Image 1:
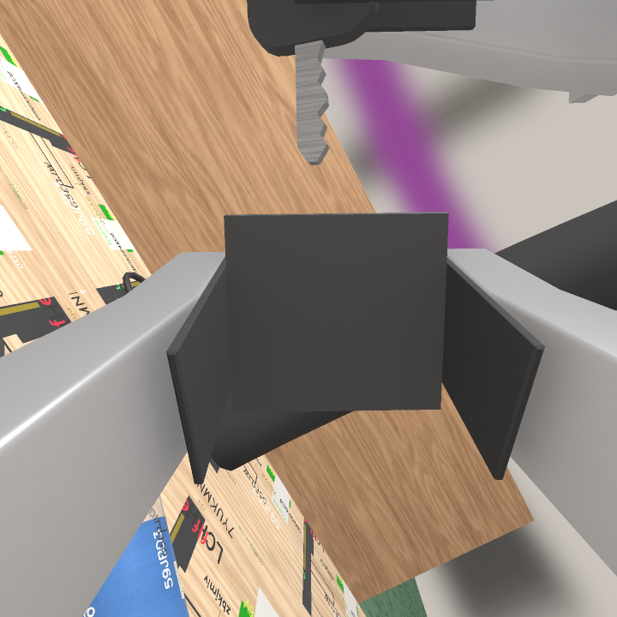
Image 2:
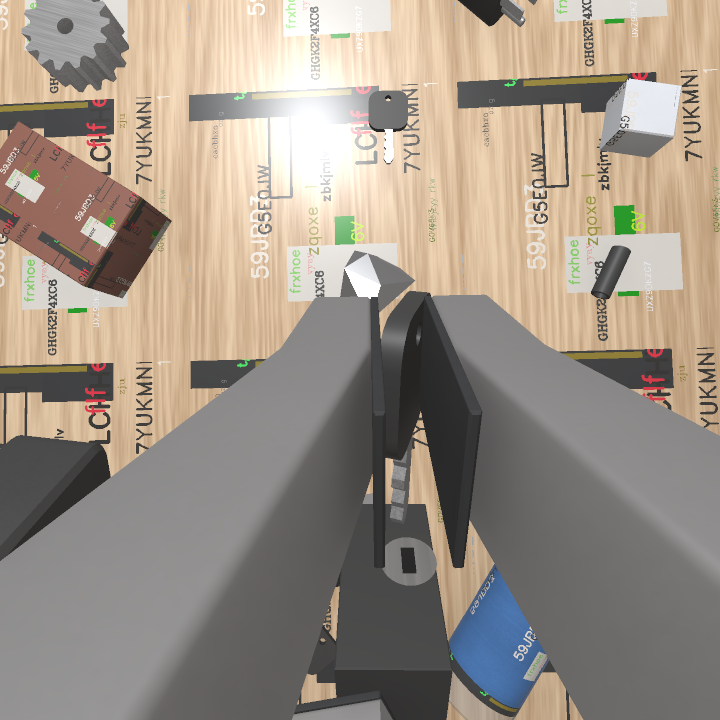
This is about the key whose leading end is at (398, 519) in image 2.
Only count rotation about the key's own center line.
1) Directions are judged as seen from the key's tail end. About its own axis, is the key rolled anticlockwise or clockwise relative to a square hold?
clockwise
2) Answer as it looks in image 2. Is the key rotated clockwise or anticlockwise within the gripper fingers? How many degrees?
clockwise, 17.4°
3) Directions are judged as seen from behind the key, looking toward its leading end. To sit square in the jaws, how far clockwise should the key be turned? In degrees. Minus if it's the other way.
-17.4
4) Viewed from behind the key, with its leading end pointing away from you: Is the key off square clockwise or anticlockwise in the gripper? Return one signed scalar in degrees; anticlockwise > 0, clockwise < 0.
-17.4
